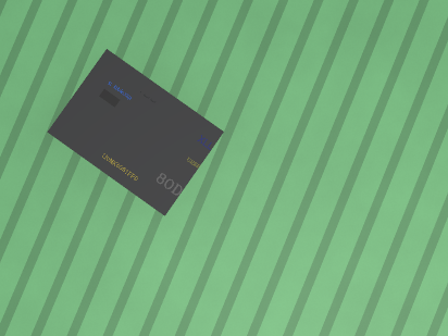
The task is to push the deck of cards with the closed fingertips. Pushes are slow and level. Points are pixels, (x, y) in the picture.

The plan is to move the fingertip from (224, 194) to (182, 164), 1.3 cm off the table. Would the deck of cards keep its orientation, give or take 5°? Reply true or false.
true
